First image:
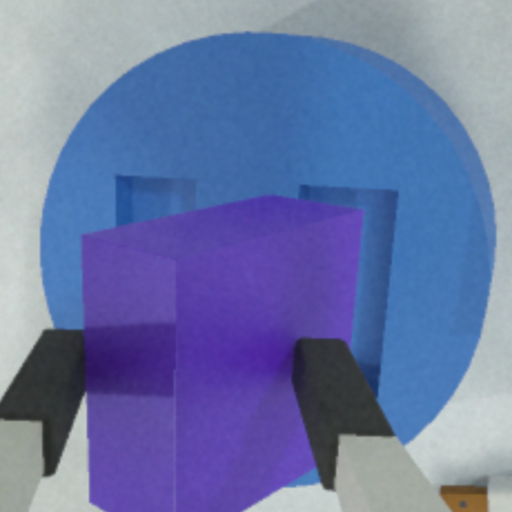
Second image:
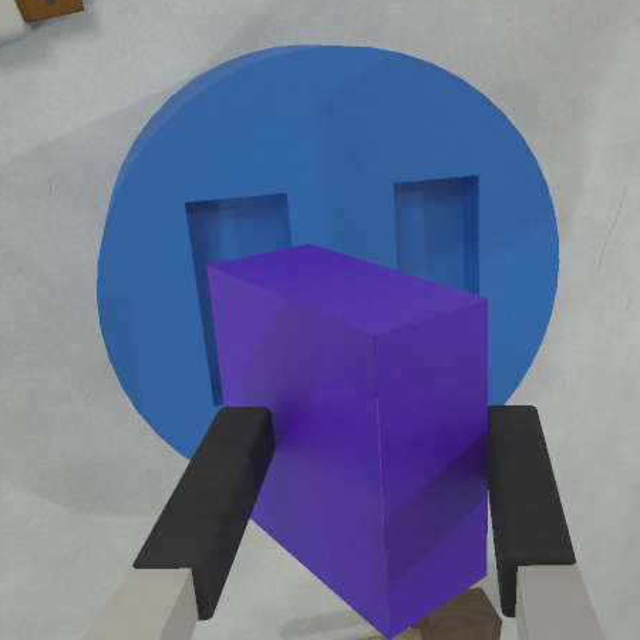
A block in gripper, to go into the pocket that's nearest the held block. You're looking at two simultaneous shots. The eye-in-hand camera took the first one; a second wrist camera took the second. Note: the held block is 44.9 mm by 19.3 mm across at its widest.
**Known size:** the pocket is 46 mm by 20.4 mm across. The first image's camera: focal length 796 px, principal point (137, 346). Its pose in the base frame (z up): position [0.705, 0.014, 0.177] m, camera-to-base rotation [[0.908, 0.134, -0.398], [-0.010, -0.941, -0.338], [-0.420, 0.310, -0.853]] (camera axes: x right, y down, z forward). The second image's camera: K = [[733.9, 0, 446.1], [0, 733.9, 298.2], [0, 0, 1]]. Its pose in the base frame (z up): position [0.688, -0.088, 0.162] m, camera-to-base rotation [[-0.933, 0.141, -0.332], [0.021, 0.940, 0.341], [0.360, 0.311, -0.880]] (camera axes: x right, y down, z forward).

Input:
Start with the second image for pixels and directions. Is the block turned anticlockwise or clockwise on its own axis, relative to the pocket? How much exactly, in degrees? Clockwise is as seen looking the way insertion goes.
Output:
1 degree clockwise
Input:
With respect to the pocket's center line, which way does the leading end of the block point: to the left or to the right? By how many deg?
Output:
21 degrees left
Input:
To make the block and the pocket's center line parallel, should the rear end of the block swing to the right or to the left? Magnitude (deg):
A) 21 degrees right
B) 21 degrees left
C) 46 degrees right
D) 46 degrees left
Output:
B
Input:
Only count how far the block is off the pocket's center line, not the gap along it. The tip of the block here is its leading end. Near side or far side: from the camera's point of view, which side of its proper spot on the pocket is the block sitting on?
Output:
Far side
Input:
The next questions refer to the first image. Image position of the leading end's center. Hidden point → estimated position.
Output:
(305, 324)
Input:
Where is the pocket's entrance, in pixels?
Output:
(339, 294)
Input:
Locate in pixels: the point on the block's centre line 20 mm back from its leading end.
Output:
(234, 353)
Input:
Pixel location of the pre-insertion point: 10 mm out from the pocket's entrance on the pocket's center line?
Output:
(329, 306)
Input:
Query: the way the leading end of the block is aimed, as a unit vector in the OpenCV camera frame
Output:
[0.72, -0.26, 0.64]
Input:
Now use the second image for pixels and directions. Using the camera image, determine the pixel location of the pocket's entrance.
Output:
(249, 302)
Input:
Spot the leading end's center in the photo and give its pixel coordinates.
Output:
(272, 375)
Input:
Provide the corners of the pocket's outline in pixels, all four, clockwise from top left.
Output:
(184, 202), (286, 193), (305, 389), (214, 406)
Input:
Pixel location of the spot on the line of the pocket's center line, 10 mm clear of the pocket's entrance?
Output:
(255, 318)
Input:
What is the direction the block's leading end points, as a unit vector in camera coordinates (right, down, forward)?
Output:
[-0.68, -0.22, 0.70]
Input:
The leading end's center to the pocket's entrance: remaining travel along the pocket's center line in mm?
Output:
32.5 mm
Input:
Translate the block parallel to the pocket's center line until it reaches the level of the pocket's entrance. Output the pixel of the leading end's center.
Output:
(249, 315)
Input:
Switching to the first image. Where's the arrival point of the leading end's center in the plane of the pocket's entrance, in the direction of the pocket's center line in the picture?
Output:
(341, 281)
